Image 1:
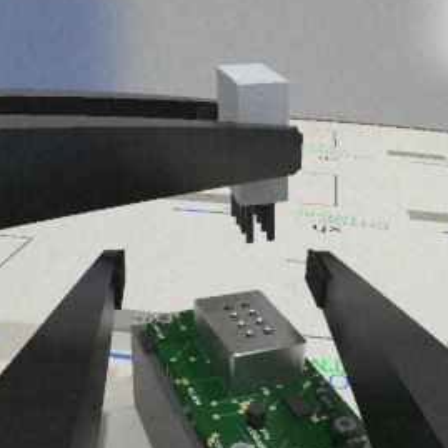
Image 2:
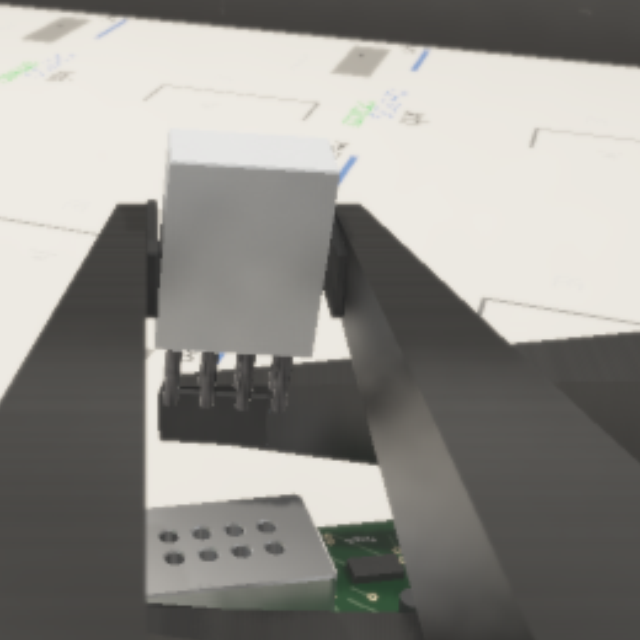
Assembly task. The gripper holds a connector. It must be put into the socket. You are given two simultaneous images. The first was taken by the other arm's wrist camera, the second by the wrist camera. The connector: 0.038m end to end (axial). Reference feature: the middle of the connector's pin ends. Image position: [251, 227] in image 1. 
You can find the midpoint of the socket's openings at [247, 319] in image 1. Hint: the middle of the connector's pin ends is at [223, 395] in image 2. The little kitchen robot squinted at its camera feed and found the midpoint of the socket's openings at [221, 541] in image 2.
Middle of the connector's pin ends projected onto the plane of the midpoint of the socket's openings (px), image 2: [219, 541]
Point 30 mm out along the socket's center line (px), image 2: [227, 369]
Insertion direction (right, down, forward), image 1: [0.01, 0.91, 0.41]
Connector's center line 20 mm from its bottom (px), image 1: [251, 149]
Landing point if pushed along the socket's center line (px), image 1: [247, 318]
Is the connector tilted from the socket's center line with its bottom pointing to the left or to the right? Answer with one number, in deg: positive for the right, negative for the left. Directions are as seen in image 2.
-4
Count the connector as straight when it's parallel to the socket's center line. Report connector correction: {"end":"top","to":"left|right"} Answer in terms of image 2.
{"end":"top","to":"left"}
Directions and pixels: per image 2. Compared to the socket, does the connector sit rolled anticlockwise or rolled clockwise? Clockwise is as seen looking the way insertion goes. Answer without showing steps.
Clockwise
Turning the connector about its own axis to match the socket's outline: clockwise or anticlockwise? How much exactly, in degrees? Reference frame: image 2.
9 deg anticlockwise
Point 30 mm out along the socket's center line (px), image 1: [252, 210]
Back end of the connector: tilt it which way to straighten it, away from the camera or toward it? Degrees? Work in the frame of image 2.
Away from the camera, 3°
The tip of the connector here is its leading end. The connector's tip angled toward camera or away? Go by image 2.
away
